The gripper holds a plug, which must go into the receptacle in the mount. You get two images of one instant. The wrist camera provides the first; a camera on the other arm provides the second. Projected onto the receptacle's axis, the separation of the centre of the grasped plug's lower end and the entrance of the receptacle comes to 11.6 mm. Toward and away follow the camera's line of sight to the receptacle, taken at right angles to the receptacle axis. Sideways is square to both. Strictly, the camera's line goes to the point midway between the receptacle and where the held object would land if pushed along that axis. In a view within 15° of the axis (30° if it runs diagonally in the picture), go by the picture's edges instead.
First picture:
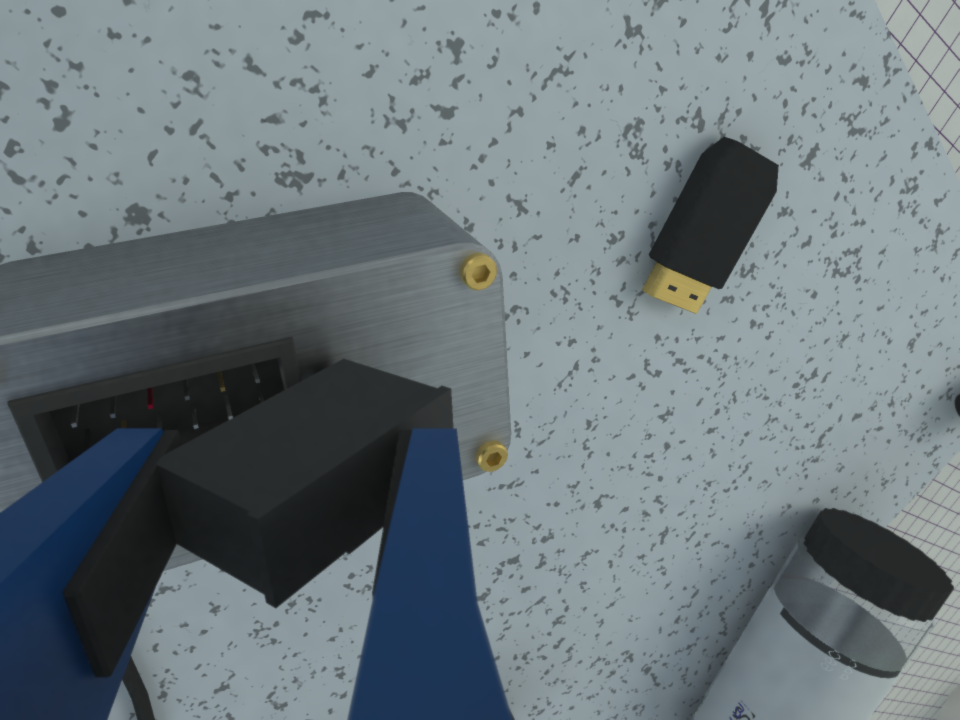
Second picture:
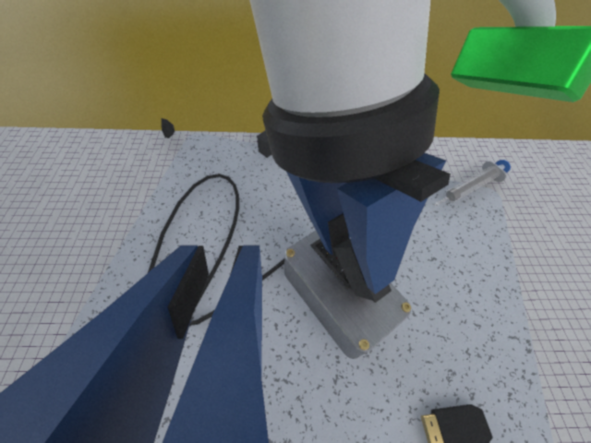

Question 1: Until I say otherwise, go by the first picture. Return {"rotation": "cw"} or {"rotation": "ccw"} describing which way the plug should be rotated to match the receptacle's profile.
{"rotation": "ccw"}
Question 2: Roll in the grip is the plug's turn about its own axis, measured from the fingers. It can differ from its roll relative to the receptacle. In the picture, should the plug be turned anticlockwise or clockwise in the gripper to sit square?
clockwise
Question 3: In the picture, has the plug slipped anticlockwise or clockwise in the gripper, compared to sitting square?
anticlockwise
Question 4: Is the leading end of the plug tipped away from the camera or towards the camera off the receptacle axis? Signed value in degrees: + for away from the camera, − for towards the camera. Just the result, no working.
3
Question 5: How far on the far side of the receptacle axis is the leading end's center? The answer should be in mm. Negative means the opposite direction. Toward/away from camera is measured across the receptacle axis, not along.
0.3
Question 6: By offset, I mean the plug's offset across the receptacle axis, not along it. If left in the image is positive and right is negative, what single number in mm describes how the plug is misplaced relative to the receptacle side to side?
-13.5 mm
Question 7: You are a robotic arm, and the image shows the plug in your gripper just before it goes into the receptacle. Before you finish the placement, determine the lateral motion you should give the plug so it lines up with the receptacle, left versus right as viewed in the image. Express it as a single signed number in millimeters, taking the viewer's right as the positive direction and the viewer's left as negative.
-13.5 mm
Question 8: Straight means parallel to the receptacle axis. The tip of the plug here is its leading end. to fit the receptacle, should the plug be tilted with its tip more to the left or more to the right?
right
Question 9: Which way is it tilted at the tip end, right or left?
left
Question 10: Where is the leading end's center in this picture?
x=264, y=441
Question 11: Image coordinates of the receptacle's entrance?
x=174, y=421
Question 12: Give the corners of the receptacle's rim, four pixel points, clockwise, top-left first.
x=33, y=414, x=280, y=357, x=295, y=426, x=64, y=487
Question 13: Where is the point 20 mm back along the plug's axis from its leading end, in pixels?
x=352, y=479
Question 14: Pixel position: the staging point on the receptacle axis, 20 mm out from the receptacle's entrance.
x=180, y=487
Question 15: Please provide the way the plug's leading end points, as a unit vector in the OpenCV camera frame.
[-0.82, -0.23, 0.52]
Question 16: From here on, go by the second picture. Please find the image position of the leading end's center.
x=351, y=266
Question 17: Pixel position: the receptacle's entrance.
x=337, y=258
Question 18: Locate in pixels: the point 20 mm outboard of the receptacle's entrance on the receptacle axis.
x=342, y=247
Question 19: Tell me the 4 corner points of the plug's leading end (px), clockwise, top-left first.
x=332, y=247, x=348, y=238, x=369, y=285, x=354, y=295
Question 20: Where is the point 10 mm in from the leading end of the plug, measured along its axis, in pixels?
x=359, y=267
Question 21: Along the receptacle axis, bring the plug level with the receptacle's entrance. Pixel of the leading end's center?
x=348, y=272
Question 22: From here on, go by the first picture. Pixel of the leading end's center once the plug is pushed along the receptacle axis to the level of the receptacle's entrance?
x=255, y=407
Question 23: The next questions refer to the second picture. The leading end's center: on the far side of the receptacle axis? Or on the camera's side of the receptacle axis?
camera's side
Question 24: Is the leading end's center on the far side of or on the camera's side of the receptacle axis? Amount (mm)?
camera's side, 7.1 mm
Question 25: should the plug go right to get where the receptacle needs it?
no
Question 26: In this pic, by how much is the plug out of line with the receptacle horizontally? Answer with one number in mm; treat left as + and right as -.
-11.5 mm
